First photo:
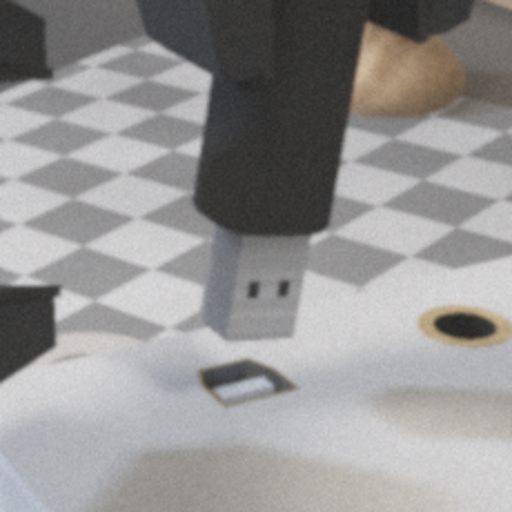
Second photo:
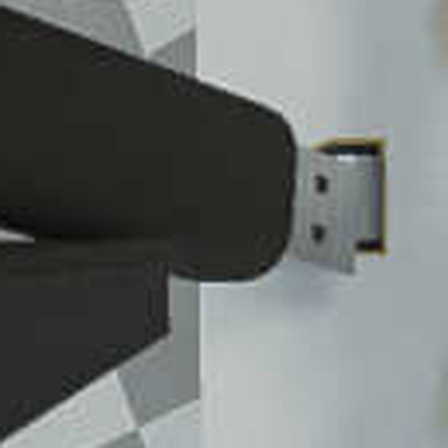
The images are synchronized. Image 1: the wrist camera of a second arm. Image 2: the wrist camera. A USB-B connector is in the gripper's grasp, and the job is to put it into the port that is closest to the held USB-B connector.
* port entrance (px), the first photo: (242, 381)
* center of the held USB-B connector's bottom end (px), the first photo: (240, 326)
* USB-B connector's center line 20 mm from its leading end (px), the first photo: (271, 143)
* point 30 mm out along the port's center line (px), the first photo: (243, 118)
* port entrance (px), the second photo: (338, 197)
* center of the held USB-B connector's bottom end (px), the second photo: (315, 222)
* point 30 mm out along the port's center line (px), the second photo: (118, 199)
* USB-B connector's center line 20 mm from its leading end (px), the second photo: (166, 174)
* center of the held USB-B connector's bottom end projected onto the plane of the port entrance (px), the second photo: (369, 221)
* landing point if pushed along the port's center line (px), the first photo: (240, 395)
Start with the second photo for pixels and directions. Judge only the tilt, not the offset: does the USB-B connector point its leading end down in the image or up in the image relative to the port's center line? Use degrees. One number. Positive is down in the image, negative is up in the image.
10
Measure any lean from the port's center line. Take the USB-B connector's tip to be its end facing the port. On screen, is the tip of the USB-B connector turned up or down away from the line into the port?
down
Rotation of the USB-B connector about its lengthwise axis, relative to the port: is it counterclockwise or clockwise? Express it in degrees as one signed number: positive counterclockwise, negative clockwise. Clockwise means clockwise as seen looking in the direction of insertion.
0
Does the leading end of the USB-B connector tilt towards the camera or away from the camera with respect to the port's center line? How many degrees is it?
0°
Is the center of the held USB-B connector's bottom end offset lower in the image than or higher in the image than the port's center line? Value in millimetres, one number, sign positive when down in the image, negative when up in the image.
2
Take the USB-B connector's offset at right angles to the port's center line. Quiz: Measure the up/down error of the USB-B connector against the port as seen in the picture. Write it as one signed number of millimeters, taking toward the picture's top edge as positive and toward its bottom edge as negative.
-2 mm
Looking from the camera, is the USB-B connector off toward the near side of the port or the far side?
Near side
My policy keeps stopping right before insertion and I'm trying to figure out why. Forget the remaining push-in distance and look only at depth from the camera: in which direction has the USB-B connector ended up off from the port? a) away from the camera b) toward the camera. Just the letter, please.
b
